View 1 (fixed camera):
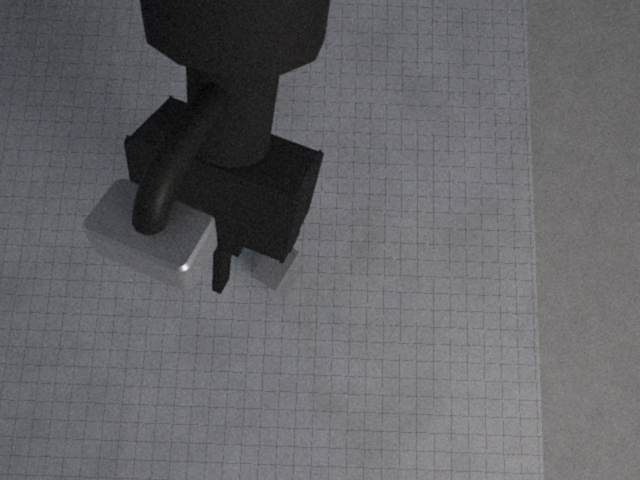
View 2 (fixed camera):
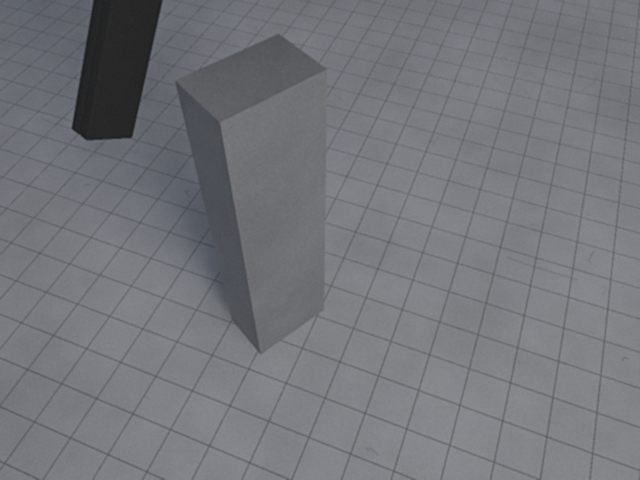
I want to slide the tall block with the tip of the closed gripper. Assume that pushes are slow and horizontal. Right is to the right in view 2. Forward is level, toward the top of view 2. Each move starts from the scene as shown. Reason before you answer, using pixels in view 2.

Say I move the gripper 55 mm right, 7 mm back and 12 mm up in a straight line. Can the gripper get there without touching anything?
Path of the gripper's tip: (102, 134) to (292, 117)
Height above the table: 98 mm to 110 mm
After 22 mm, a finger hits the tall block at (187, 131).
Answer: No.

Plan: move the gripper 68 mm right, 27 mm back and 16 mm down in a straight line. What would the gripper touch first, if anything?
Path of the gripper's tip: (102, 134) to (341, 243)
Height above the table: 98 mm to 82 mm
After 21 mm, a finger hits the tall block at (181, 106).
Answer: The tall block
